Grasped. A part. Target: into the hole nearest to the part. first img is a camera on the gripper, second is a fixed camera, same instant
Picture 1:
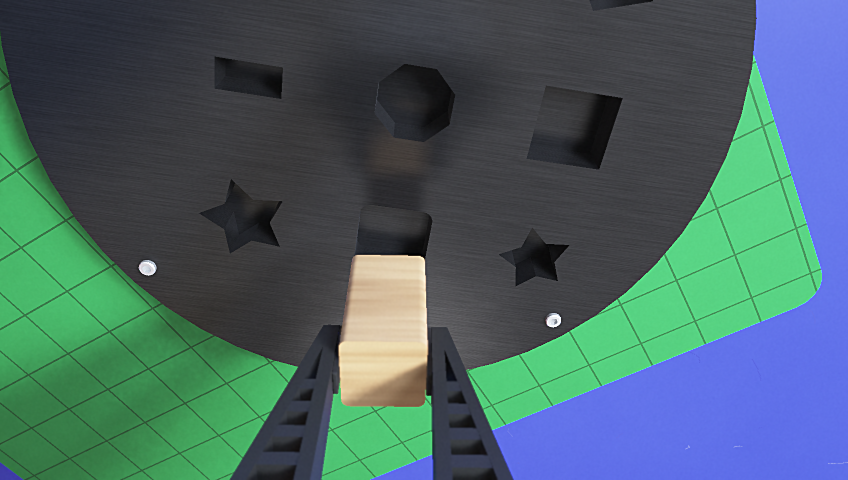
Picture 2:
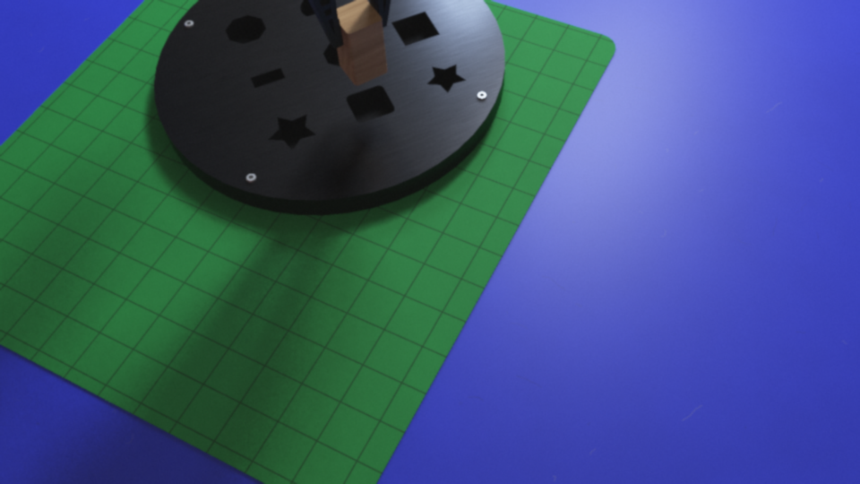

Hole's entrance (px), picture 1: [392, 239]
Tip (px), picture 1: [388, 285]
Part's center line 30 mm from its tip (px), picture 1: [384, 362]
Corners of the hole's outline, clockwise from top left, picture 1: [360, 203], [434, 213], [422, 274], [353, 264]
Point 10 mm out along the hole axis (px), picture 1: [391, 257]
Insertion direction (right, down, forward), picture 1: [-0.01, -0.51, 0.86]
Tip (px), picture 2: [363, 67]
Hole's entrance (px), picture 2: [370, 103]
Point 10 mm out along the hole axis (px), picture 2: [368, 90]
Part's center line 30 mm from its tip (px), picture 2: [357, 22]
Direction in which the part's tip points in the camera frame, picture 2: [0.04, 0.56, 0.83]
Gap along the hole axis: 25.5 mm
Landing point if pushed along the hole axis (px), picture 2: [368, 102]
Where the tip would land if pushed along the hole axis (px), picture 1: [391, 236]
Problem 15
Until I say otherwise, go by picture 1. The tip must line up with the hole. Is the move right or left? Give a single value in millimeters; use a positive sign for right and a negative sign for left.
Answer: 0.3
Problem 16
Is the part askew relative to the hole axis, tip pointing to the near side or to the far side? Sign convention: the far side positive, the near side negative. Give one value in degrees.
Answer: 0
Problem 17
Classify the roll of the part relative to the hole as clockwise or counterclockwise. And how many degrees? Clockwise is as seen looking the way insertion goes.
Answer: Counterclockwise, 8°
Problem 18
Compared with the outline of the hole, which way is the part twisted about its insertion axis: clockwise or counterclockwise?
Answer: It's twisted counterclockwise.
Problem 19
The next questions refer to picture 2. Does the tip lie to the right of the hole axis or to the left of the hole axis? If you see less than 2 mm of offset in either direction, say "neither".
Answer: neither
